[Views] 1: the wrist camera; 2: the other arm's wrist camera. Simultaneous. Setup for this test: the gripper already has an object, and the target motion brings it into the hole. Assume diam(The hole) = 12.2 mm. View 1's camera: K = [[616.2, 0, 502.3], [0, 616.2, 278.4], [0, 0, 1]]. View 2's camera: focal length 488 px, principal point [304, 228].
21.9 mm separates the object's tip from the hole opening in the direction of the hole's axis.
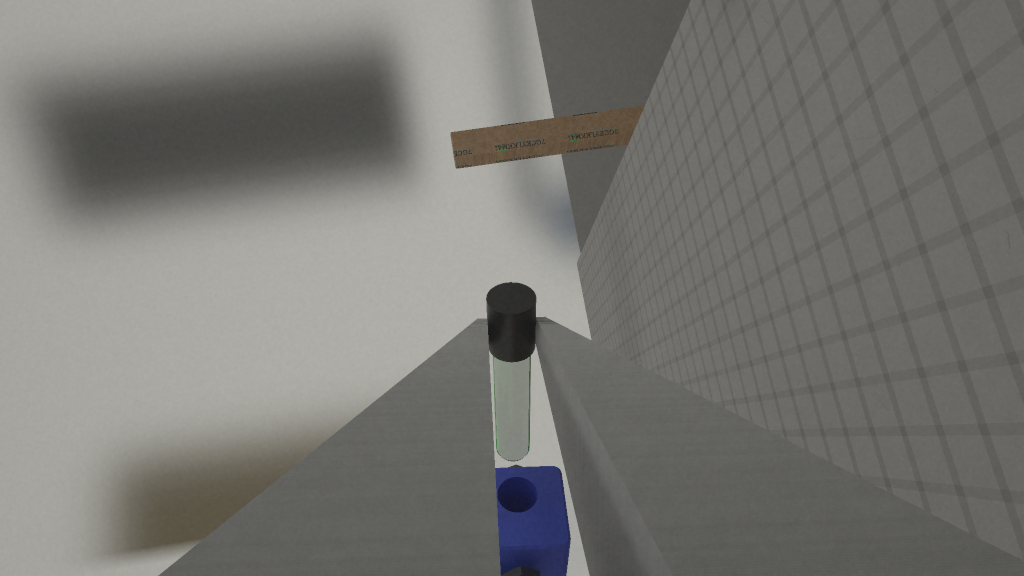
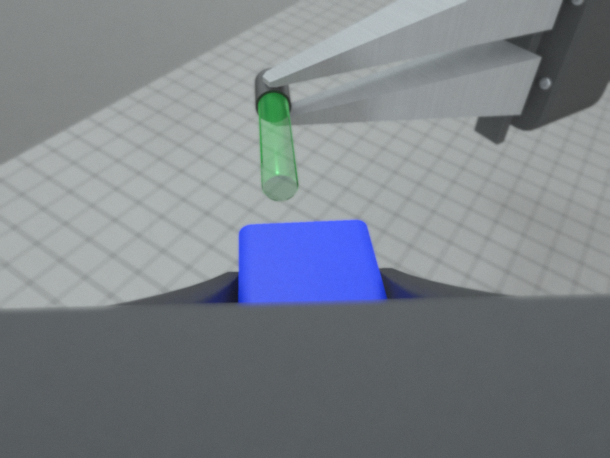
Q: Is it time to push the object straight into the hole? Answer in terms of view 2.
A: No. Shift the object 1.5 mm away from the camera. Then slide it straight in.
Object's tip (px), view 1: [512, 448]
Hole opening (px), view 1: [517, 494]
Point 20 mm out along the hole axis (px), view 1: [518, 453]
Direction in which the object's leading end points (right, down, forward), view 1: [0.02, 0.79, 0.61]
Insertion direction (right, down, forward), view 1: [0.00, 0.79, 0.61]
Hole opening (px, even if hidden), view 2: [287, 255]
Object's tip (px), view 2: [280, 188]
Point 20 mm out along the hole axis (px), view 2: [281, 197]
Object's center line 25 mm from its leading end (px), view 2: [275, 133]
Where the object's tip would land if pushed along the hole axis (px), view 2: [286, 250]
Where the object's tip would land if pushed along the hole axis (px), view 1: [512, 493]
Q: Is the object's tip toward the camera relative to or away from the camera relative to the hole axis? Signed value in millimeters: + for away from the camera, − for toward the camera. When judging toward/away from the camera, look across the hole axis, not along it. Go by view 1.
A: 0.1
